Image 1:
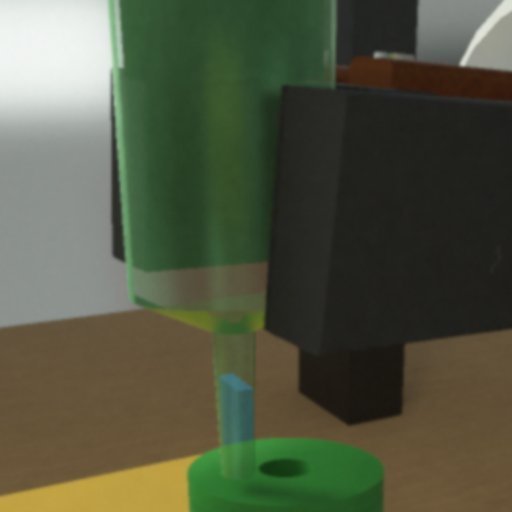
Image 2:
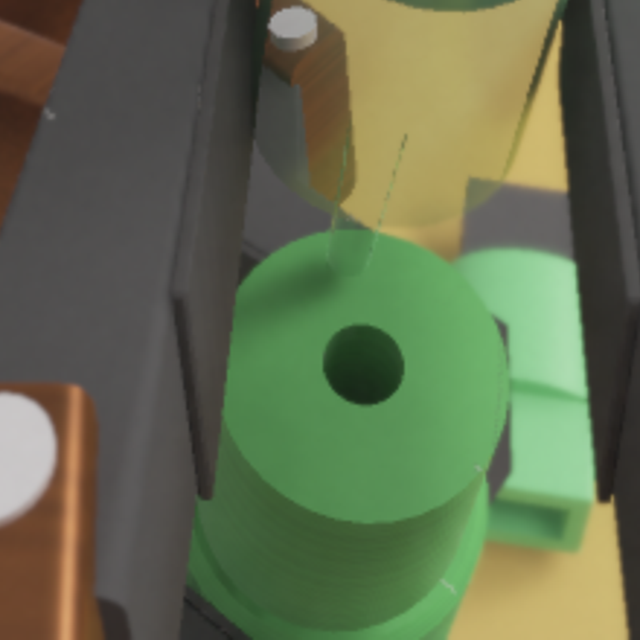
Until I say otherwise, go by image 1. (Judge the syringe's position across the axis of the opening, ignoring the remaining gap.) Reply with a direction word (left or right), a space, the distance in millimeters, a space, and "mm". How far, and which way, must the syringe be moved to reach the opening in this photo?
right 4.5 mm
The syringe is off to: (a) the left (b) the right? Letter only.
a
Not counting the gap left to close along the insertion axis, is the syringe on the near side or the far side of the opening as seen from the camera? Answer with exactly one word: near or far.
near
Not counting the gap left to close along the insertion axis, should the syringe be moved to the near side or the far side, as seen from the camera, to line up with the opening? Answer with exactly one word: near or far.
far
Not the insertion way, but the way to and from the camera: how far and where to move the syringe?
5.0 mm farther from the camera
